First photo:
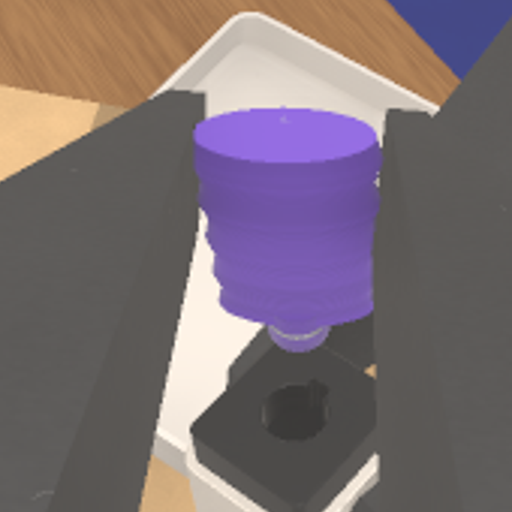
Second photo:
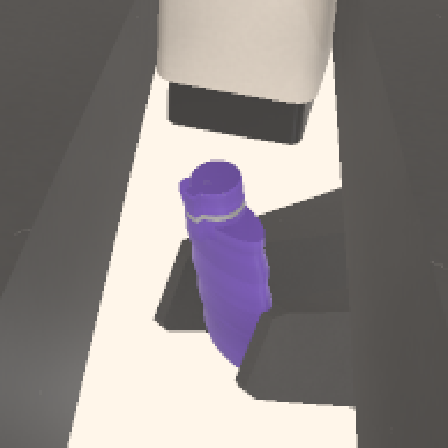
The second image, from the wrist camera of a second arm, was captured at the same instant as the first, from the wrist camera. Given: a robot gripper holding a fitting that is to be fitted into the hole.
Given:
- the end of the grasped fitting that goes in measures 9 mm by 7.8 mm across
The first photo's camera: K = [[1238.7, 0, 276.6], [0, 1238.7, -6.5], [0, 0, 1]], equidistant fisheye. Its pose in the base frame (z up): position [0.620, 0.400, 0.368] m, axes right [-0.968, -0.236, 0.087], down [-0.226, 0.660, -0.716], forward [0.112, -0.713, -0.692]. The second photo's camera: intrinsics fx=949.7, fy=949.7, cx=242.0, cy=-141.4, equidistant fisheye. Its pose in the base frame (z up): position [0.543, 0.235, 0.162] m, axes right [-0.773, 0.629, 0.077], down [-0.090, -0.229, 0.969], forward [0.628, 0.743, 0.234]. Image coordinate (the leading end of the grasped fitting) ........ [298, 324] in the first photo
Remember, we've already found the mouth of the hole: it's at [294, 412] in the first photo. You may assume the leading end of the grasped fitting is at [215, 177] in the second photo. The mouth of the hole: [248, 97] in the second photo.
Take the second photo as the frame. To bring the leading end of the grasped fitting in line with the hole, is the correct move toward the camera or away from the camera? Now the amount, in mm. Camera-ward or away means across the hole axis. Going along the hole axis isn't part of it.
away, 4 mm

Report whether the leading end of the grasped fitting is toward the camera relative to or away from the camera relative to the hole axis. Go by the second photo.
toward

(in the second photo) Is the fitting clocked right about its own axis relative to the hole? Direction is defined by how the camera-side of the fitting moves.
no

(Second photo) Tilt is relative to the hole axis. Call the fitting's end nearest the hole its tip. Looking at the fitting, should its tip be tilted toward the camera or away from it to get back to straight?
away

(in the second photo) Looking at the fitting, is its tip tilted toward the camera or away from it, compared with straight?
toward

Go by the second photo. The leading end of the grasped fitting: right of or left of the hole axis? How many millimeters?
left, 4 mm

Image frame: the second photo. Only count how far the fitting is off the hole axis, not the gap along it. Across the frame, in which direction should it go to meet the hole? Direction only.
right

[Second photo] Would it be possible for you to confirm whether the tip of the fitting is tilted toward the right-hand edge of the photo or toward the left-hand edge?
It is tilted toward the left-hand edge.

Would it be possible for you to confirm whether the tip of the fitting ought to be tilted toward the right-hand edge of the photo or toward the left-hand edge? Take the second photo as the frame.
It ought to be tilted toward the right-hand edge.
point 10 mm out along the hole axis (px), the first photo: [291, 370]
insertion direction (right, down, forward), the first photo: [0.05, 0.76, 0.64]
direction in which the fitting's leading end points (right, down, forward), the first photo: [0.05, 0.63, 0.78]
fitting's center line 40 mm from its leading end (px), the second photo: [241, 340]
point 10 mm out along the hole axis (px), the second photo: [244, 154]
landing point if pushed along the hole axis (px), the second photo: [218, 112]
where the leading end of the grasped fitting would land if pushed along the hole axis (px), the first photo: [302, 373]

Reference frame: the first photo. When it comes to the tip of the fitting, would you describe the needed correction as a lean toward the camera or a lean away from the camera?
Toward

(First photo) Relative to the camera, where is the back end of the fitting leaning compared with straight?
Toward the camera
